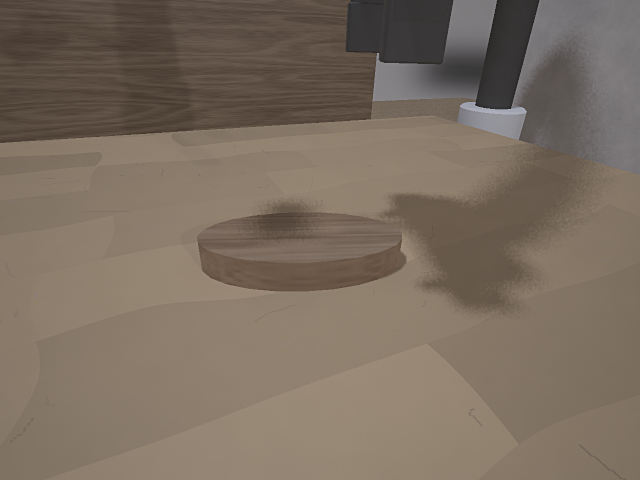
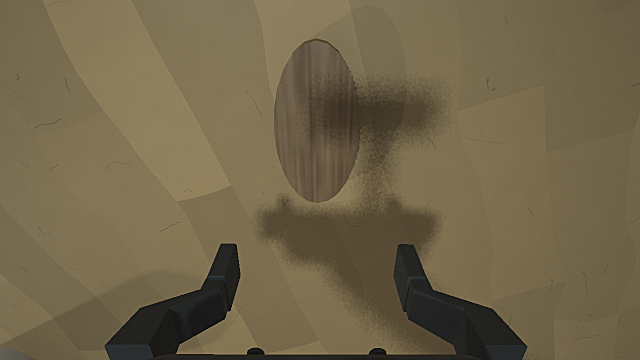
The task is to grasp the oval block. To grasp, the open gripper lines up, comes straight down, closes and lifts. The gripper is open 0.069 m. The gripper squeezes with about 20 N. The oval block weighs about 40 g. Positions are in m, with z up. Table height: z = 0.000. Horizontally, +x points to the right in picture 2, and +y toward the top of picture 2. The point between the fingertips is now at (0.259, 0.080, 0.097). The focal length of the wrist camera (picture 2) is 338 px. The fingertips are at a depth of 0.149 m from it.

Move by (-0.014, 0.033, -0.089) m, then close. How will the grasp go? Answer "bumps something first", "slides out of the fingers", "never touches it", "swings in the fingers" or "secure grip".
bumps something first

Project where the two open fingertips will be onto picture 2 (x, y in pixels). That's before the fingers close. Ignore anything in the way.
(240, 125) and (349, 126)

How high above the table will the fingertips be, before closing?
0.007 m
